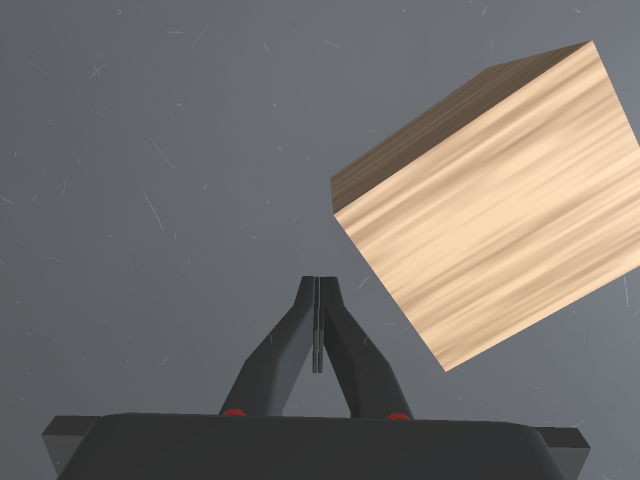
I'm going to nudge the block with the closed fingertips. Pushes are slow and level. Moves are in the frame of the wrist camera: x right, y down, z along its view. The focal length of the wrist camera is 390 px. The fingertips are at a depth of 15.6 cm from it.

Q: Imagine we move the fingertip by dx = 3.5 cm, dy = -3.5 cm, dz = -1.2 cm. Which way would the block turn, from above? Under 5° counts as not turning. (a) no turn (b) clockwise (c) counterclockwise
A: b

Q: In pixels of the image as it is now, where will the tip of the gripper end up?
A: (414, 204)
